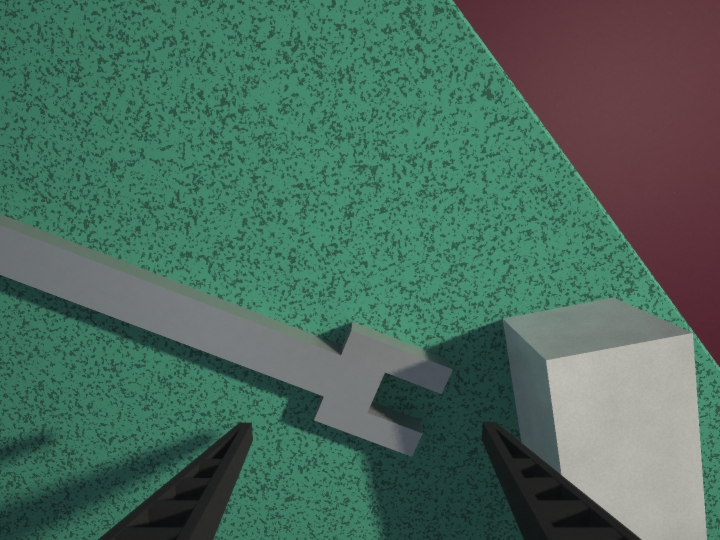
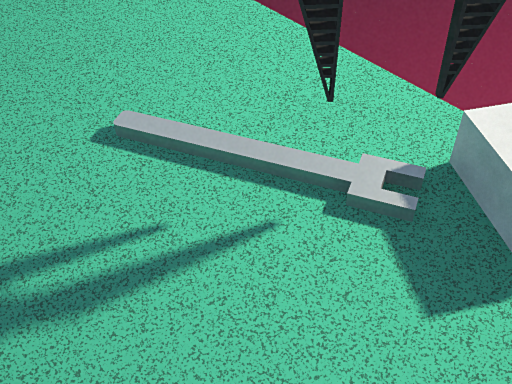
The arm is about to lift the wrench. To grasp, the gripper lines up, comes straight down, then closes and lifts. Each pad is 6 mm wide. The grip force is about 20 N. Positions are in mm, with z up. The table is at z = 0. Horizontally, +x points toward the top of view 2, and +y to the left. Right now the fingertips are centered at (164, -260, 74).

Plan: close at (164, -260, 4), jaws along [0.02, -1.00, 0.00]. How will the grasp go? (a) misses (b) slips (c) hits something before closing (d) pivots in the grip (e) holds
c
